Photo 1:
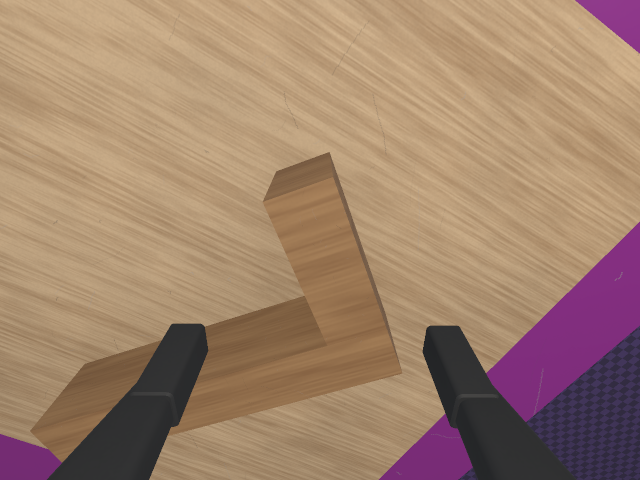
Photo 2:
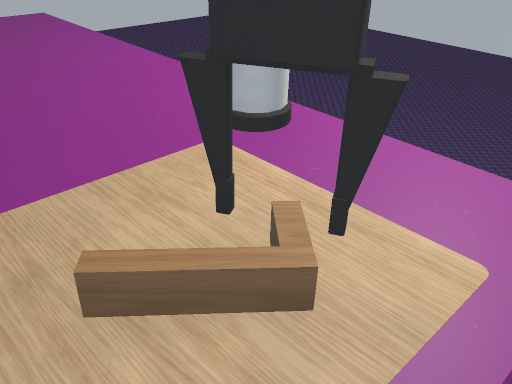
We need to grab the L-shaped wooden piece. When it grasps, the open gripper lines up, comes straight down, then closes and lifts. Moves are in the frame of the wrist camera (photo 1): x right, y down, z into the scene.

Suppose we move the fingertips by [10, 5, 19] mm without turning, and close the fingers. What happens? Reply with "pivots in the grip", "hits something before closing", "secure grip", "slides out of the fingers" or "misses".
secure grip

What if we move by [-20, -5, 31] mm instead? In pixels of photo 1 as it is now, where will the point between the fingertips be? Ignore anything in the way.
[264, 301]

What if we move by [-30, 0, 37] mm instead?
[239, 311]

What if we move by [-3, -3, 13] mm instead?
[307, 317]
